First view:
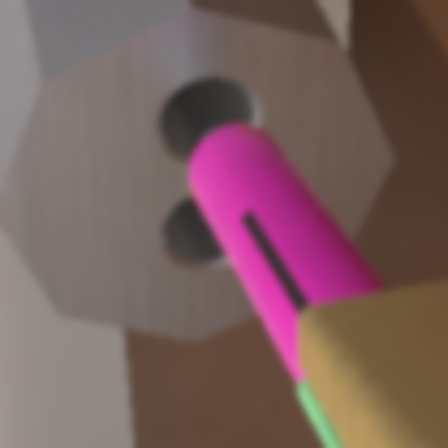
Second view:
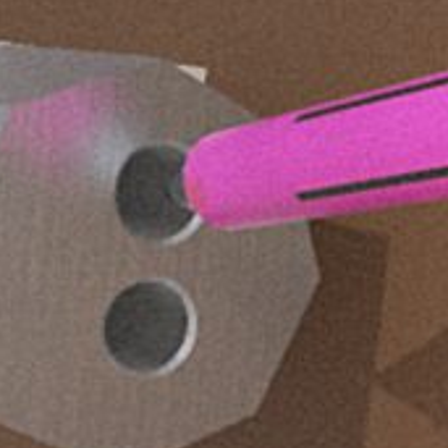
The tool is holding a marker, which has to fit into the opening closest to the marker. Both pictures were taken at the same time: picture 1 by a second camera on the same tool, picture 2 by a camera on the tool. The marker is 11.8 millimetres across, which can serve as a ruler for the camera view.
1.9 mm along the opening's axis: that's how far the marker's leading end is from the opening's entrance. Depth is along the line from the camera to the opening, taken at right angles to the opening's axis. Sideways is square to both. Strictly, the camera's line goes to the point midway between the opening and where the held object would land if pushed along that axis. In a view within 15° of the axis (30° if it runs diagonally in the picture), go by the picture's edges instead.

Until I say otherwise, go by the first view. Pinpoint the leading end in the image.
(209, 128)
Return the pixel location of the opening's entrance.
(208, 121)
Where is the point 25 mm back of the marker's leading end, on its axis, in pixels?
(258, 202)
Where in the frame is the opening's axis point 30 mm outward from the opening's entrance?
(259, 260)
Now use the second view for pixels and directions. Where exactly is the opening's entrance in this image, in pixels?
(162, 193)
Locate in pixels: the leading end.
(167, 193)
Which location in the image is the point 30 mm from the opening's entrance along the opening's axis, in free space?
(278, 224)
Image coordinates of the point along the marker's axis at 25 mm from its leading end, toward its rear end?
(272, 171)
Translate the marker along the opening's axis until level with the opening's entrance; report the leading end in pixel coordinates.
(161, 191)
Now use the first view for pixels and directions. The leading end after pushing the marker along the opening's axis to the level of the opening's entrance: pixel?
(206, 120)
